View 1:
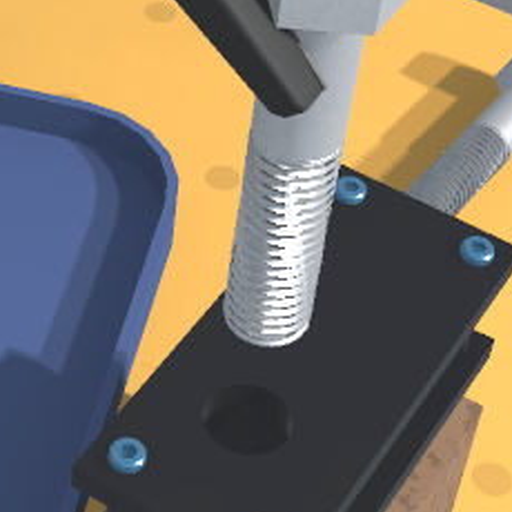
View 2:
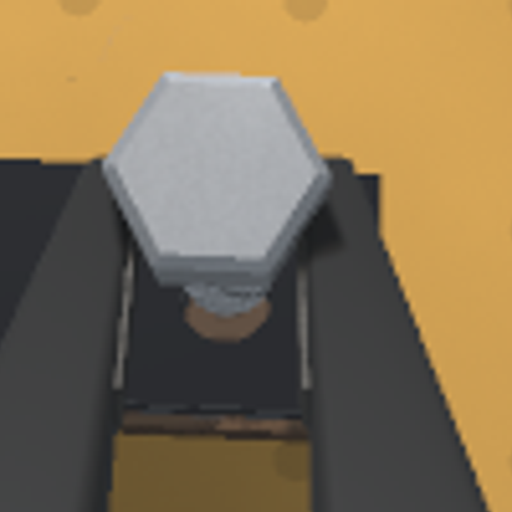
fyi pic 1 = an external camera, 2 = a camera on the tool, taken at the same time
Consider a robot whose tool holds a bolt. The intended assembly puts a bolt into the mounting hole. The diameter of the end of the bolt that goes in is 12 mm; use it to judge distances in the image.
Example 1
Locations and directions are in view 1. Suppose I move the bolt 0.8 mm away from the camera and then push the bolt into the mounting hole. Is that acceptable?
Yes. It's already straight, so go ahead.
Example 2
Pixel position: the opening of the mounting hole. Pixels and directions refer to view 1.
(247, 419)
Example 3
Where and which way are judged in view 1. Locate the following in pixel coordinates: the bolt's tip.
(265, 315)
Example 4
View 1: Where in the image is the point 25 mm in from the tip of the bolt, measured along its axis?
(288, 183)
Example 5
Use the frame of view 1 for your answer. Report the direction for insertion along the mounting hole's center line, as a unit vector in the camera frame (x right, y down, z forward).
[-0.06, 0.73, 0.68]
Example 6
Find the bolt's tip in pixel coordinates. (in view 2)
(227, 271)
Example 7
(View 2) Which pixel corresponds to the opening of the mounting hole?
(225, 295)
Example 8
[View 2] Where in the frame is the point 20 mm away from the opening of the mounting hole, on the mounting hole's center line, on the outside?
(223, 277)
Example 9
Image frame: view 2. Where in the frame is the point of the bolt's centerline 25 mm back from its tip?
(224, 241)
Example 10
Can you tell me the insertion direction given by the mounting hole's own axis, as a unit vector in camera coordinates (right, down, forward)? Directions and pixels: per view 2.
[0.00, 0.28, 0.96]
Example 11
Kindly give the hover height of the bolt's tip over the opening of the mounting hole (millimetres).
23.2
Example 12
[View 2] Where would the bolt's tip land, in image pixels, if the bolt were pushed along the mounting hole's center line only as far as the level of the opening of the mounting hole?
(230, 292)
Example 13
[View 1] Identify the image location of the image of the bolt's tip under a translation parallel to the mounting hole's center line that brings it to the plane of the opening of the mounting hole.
(248, 423)
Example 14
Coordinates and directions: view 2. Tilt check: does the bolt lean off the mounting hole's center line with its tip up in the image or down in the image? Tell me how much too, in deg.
0°
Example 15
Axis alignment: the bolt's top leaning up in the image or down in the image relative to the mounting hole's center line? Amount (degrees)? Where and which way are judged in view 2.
0°
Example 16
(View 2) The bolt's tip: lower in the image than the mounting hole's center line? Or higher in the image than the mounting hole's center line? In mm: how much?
0.4 mm higher
